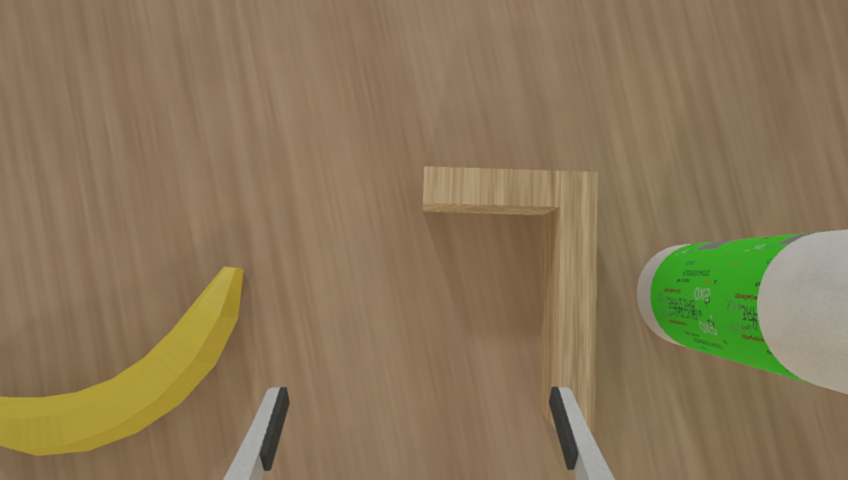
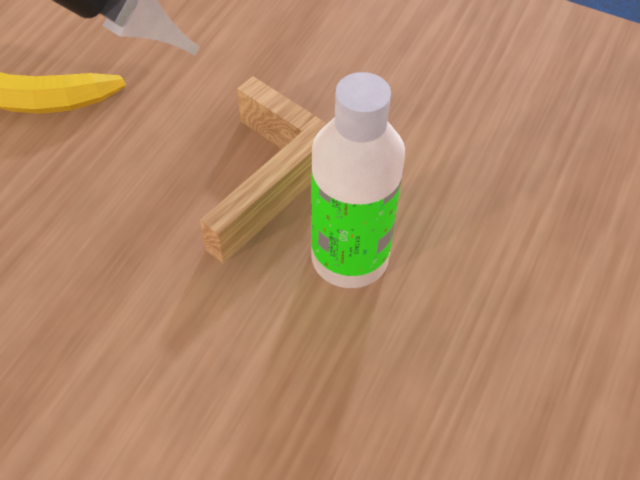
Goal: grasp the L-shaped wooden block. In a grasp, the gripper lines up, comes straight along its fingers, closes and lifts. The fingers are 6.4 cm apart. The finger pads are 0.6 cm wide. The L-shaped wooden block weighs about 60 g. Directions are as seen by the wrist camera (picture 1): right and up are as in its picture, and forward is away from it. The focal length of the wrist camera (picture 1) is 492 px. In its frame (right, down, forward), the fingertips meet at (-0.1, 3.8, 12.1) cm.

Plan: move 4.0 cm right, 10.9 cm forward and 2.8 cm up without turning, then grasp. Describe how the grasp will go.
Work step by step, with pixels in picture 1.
Open fingertips: (438, 261) and (575, 261)
Their height above the table: 2.5 cm
Way in: a finger hits the L-shaped wooden block at (584, 281).
Answer: A finger hits the L-shaped wooden block on the way in.
